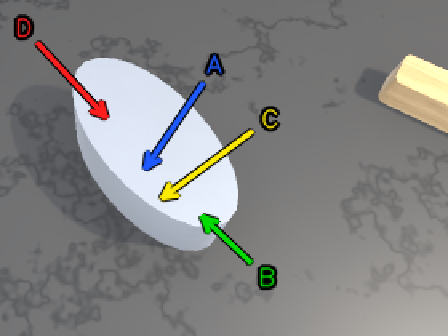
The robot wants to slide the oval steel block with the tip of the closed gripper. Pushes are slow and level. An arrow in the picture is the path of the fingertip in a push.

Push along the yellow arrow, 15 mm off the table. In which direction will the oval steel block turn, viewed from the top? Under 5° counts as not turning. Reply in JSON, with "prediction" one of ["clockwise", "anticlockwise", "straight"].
{"prediction": "clockwise"}
